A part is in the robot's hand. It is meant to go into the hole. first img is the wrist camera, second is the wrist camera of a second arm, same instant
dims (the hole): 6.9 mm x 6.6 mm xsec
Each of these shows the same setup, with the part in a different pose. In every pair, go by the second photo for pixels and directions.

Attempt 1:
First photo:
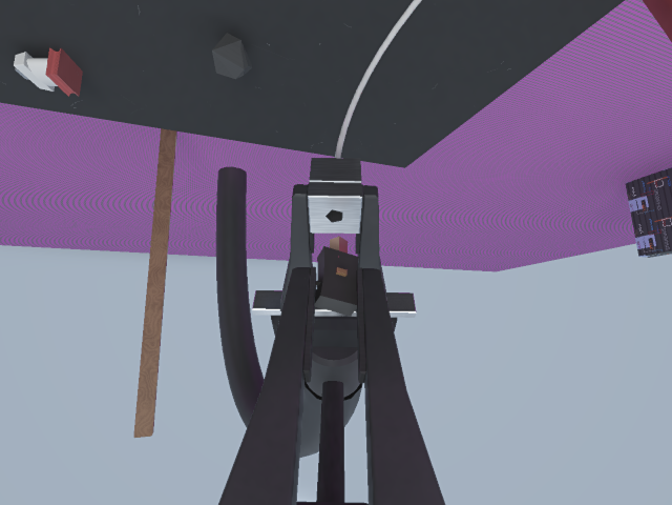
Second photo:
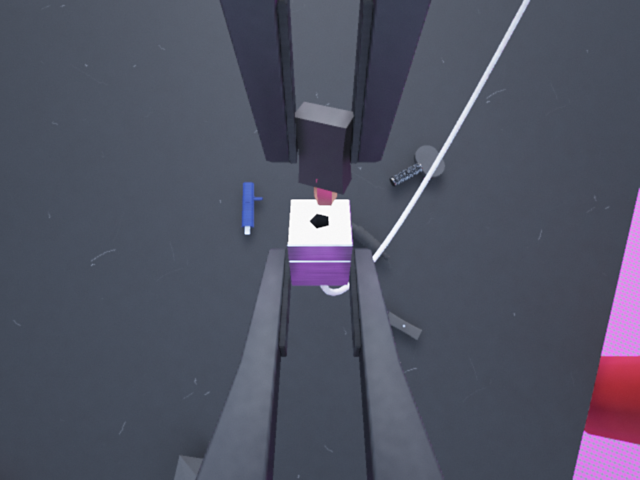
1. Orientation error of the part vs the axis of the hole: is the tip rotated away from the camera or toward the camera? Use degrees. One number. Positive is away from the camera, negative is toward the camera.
-0.3

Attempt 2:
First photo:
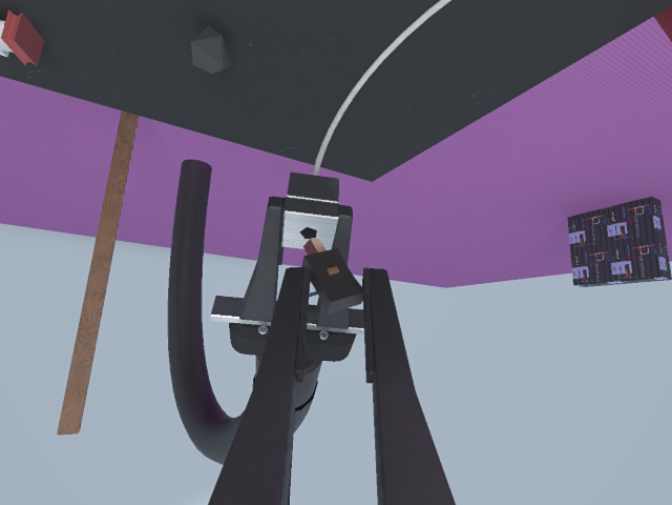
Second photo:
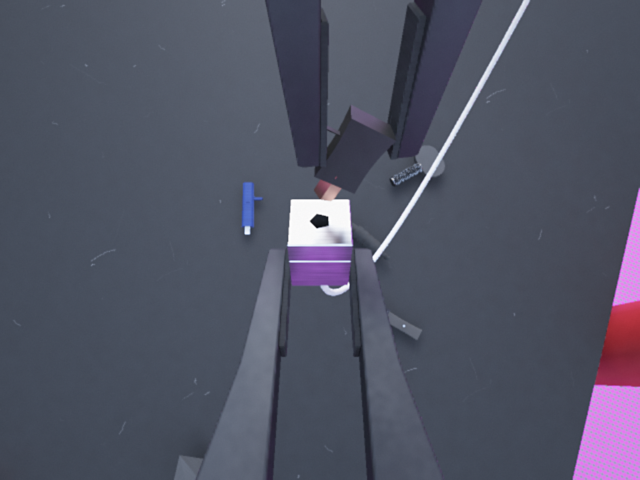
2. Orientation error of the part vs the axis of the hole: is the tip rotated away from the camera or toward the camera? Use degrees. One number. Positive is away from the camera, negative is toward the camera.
-2.3

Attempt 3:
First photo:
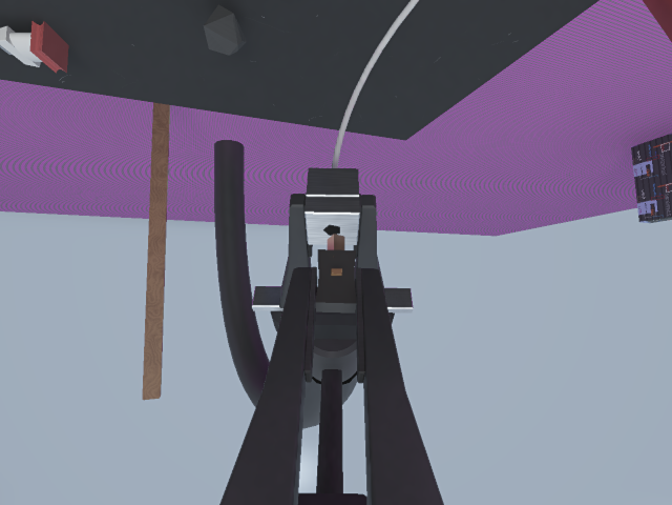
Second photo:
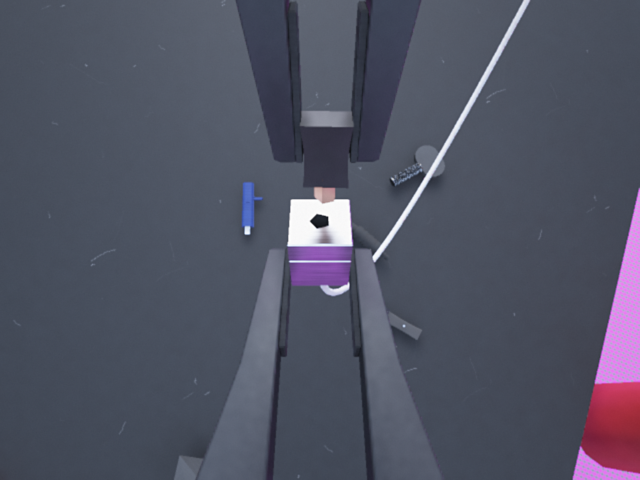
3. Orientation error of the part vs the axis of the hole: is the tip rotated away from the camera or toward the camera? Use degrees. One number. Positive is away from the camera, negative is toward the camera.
0.0

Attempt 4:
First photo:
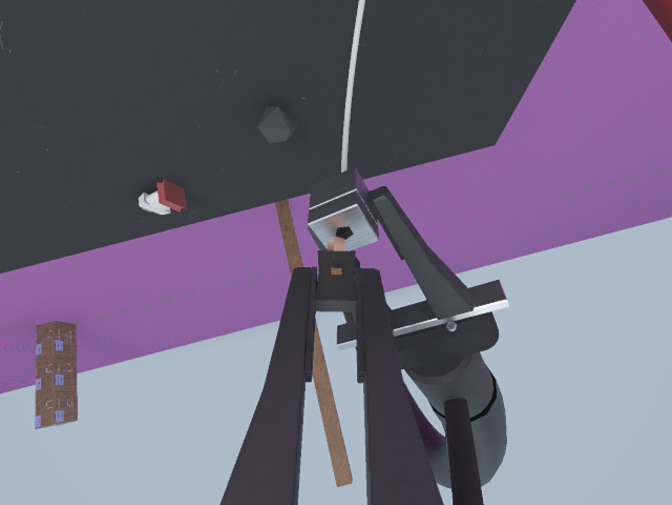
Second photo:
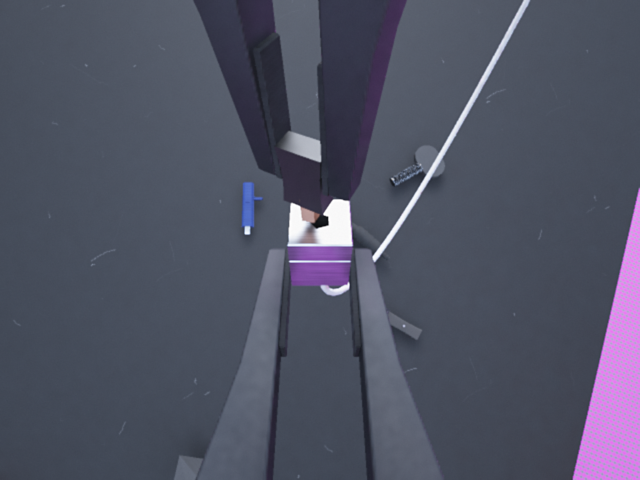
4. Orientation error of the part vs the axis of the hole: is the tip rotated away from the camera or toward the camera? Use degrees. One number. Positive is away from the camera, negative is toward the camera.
3.2

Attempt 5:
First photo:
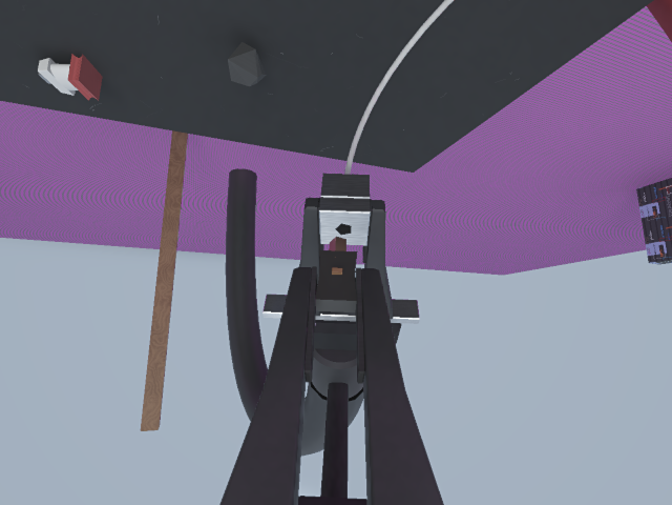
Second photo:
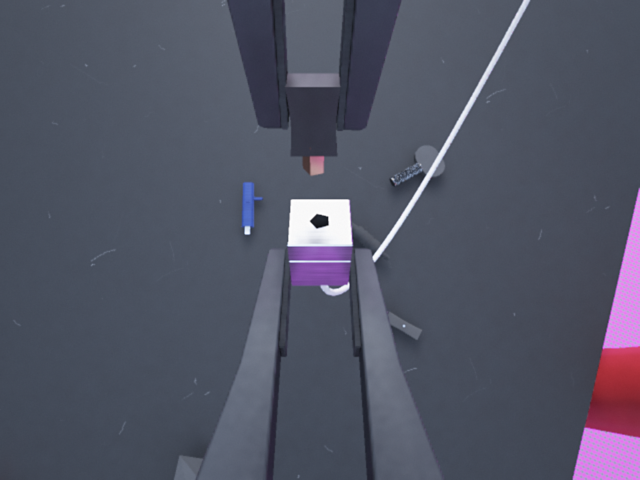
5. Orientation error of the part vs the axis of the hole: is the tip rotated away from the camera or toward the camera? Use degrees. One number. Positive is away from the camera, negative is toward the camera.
-0.5
